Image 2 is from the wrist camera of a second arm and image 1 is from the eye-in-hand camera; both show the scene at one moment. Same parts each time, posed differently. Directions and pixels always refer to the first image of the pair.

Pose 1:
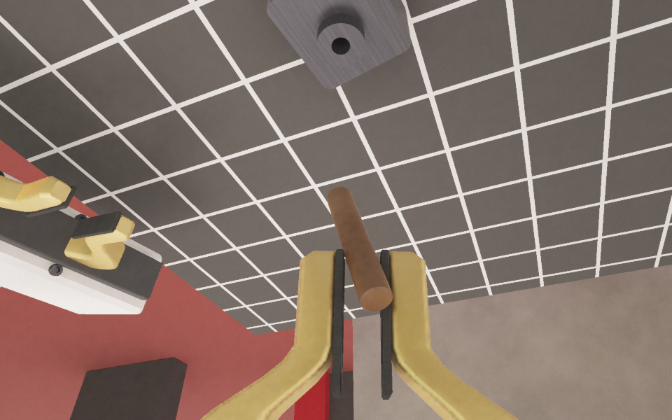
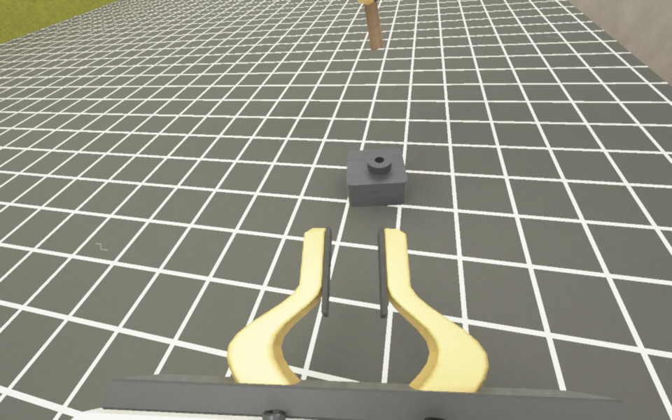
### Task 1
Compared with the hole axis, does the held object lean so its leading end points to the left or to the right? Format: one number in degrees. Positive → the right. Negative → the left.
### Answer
-11
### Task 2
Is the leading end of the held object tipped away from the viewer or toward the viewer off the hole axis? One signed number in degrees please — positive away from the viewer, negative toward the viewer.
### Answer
17
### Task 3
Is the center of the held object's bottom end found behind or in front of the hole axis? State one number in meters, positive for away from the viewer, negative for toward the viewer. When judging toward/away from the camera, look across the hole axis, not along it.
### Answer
-0.001

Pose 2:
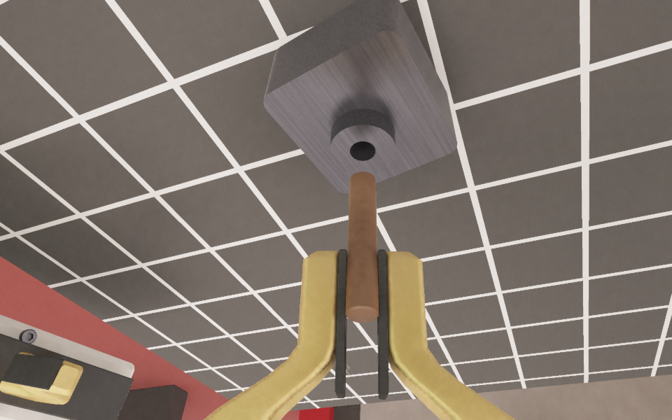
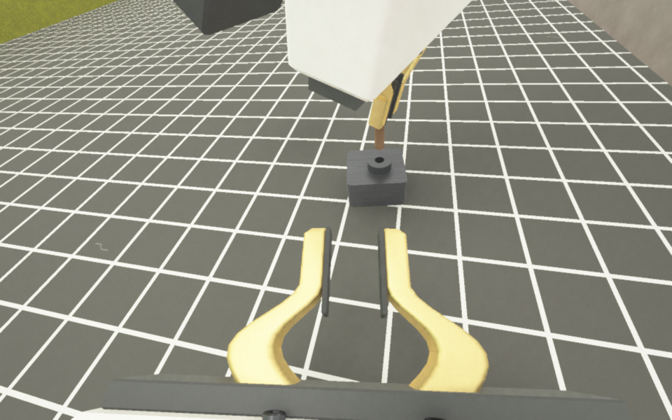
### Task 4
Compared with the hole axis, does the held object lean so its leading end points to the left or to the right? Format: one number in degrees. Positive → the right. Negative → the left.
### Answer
0
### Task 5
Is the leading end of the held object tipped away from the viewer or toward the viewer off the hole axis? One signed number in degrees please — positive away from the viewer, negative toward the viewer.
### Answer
0
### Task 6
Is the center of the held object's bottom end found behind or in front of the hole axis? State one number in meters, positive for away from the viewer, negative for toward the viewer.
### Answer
0.000
